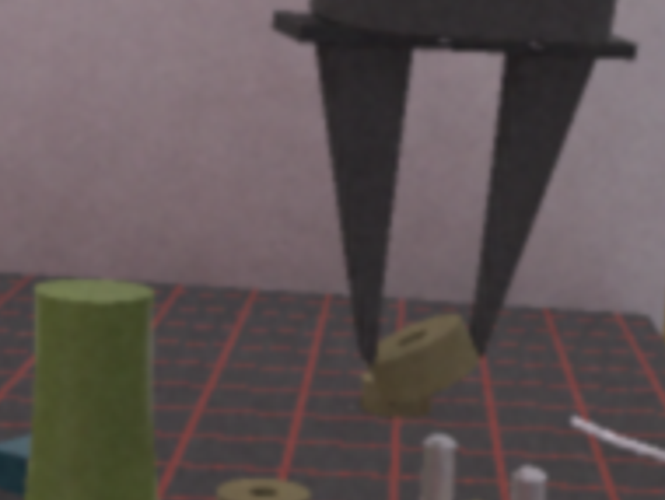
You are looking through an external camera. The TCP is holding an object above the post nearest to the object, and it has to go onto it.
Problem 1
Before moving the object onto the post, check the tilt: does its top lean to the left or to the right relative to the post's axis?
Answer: left
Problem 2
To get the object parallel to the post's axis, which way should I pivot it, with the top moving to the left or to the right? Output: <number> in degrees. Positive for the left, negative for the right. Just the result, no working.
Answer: -27
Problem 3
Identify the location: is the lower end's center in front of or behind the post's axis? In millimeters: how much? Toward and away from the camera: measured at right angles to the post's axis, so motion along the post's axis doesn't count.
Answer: Hard to tell from this view: probably between 5.0 mm in front and 15.0 mm behind. I'd look again from closer, or from another side.
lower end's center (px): (430, 380)
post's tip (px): (440, 438)
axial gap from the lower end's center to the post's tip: 21.2 mm
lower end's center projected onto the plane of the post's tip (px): (427, 438)
